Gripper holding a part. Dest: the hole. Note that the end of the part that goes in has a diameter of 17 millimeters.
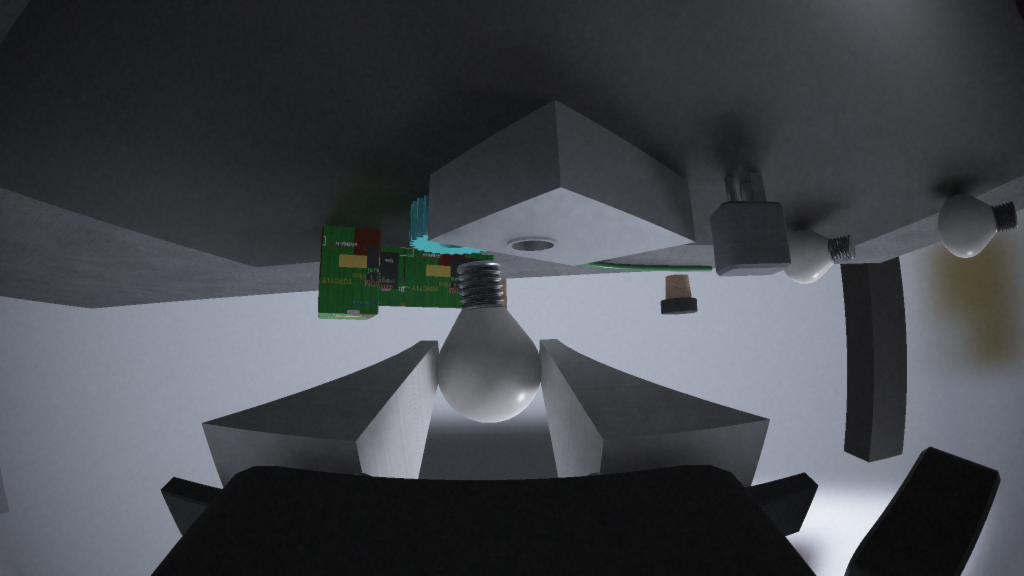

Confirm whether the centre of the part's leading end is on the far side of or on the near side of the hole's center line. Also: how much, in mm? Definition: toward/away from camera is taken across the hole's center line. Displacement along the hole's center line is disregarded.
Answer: 17.5 mm to the near side

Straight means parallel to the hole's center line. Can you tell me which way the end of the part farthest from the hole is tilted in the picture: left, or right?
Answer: Right

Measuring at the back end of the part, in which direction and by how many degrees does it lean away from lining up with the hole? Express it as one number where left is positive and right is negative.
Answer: -5°

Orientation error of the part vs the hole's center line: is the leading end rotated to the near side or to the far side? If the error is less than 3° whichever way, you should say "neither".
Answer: neither

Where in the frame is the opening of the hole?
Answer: [532, 245]

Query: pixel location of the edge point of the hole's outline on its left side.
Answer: [511, 246]

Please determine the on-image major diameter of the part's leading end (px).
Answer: 41

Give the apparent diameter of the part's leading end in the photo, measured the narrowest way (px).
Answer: 8

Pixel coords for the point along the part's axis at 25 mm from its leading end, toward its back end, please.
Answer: [485, 331]

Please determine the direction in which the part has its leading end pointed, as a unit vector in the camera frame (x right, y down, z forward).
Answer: [-0.10, -0.99, 0.11]

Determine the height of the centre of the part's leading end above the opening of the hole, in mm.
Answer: 11.4

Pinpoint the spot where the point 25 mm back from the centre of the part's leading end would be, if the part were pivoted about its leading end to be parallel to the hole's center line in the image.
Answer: [479, 332]

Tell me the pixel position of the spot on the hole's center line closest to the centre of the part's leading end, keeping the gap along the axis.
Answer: [533, 272]

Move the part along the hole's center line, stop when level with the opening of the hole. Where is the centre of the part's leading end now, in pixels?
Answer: [478, 235]
